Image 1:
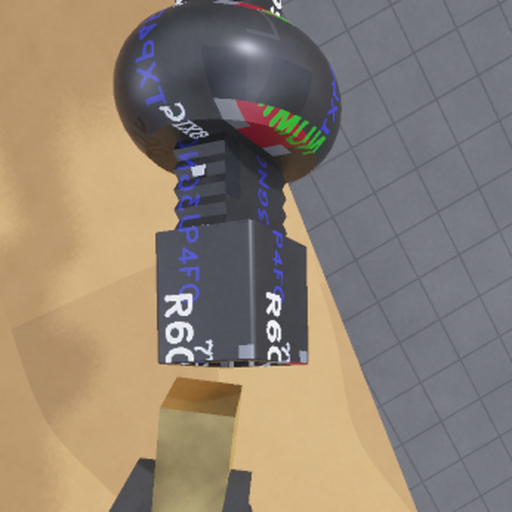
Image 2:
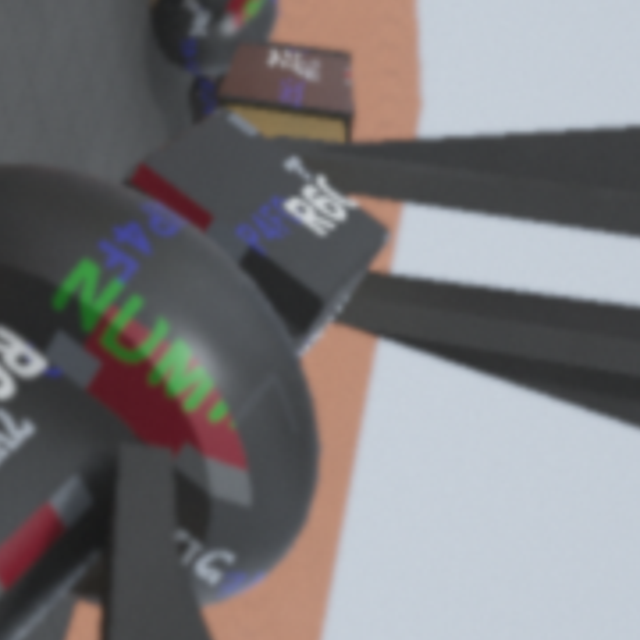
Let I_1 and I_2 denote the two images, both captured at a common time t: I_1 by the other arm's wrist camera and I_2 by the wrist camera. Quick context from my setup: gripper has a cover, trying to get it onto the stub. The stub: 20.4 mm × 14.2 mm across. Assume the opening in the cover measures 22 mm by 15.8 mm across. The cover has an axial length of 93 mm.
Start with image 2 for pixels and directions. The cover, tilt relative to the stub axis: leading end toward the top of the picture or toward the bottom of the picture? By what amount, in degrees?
Up, 6°
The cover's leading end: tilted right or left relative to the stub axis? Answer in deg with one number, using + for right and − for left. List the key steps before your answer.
Leading end at (266, 228)
50 mm back along its center line: (85, 384)
If it were straight, that would be at (246, 350)
The difference has a component of 164.4 px left
At about 10.1 px/mm, that's 164.4 / 10.1 = 16.3 mm
Its back end leans asin(16.3 / 50) = 19° that way, so its leading end points right
=> +19
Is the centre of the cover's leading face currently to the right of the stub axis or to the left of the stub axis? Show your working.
Leading end at (266, 228), stub at (261, 258)
Gap along the axis ≈ 7.4 mm
Pushed straight on, it lands at (268, 215)
Its miss has a component of 5.8 px right
Scale that way ≈ 7.65 px/mm
Offset = 5.8 / 7.65 = 0.8 mm
=> Right
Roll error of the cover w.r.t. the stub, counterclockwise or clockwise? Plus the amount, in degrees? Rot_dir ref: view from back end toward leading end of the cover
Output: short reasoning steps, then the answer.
Across its leading end, its midline runs from (183, 165) to (352, 292)
Matched to the stub, that would run from (170, 203) to (367, 254)
So it's rolled about 25° clockwise
=> Clockwise, 25°
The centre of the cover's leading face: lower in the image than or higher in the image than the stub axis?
Higher
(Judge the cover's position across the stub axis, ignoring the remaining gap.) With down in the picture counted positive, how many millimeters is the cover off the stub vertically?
-5.9 mm
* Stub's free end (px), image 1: (204, 395)
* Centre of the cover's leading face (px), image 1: (237, 364)
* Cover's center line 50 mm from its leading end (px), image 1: (232, 112)
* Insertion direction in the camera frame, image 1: [-0.12, 0.94, 0.31]
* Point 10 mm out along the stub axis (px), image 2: (258, 278)
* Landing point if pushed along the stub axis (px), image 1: (233, 399)
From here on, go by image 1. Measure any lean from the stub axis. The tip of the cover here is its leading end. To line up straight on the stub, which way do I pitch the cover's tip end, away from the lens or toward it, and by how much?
Away from the lens, 19°
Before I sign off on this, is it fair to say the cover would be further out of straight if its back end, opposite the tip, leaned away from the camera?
Yes
